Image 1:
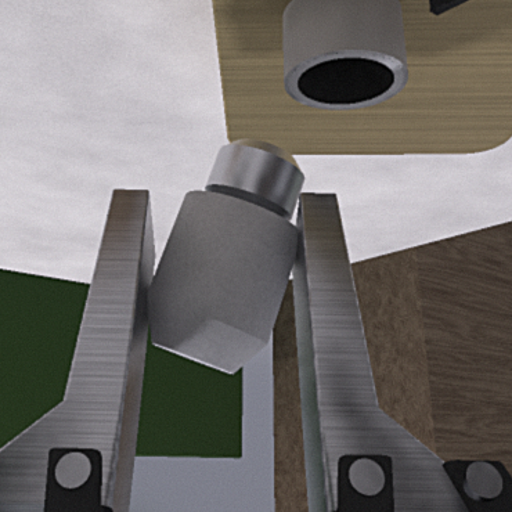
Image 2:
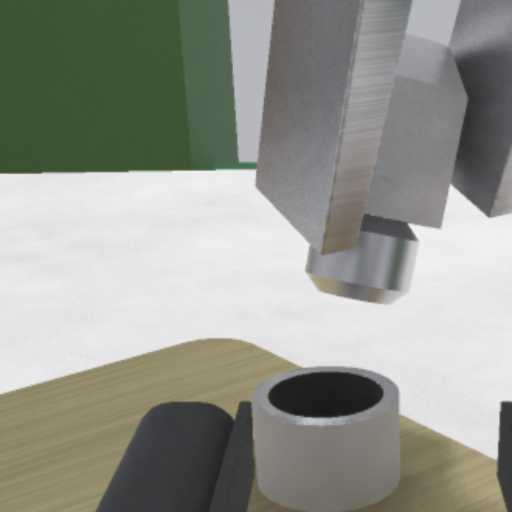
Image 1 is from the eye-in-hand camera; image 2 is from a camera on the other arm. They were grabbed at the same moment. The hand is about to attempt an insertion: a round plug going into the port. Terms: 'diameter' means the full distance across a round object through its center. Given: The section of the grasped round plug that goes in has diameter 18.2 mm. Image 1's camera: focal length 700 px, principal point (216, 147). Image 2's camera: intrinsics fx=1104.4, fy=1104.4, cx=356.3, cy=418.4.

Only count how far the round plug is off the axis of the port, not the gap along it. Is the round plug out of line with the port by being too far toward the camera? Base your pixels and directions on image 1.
No
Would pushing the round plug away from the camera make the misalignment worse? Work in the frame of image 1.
Yes
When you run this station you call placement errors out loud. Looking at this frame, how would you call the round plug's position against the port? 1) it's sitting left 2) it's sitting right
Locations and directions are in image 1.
1
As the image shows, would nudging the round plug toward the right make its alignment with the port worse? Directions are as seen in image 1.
No
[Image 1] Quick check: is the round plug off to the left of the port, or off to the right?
It's off to the left.
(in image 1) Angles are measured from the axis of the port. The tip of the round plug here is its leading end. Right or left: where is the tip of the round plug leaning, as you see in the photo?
right
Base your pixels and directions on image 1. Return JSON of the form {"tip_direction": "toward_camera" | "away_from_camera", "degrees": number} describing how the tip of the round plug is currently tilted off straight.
{"tip_direction": "toward_camera", "degrees": 3}
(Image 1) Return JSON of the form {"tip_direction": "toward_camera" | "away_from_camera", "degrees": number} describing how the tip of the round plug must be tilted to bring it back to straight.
{"tip_direction": "away_from_camera", "degrees": 3}
